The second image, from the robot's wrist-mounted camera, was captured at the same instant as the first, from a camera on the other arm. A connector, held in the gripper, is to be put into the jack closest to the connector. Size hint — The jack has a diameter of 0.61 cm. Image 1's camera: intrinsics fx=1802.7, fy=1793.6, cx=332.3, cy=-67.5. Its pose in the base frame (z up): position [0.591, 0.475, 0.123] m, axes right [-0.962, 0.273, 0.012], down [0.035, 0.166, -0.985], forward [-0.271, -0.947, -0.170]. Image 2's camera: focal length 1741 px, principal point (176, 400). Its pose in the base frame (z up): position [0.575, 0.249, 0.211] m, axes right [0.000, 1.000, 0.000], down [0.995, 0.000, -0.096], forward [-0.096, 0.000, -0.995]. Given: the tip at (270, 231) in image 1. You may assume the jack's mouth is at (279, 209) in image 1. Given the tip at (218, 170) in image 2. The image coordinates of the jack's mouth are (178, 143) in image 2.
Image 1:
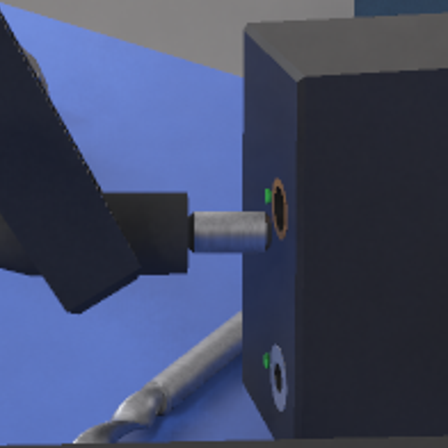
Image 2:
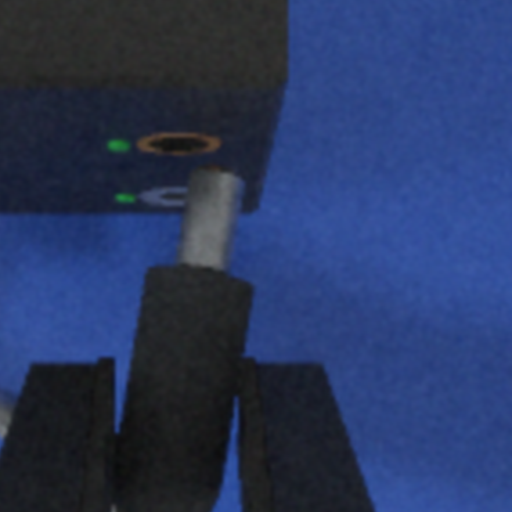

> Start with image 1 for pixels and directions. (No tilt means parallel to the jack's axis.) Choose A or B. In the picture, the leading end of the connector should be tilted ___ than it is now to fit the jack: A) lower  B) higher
B
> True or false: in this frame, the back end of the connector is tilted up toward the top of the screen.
True
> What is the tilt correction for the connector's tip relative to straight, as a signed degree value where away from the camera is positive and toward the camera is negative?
+8.7°
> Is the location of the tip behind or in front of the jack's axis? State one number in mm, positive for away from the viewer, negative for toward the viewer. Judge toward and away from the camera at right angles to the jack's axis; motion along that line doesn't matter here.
-3
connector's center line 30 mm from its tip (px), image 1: (41, 234)
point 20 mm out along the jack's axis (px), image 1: (132, 220)
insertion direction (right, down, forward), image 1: [0.96, -0.04, 0.27]
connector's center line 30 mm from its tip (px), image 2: (168, 470)
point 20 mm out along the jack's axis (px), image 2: (178, 347)
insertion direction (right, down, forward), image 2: [0.00, -1.00, 0.10]
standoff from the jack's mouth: 2 mm
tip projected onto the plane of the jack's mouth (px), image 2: (218, 148)
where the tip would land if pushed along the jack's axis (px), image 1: (286, 230)
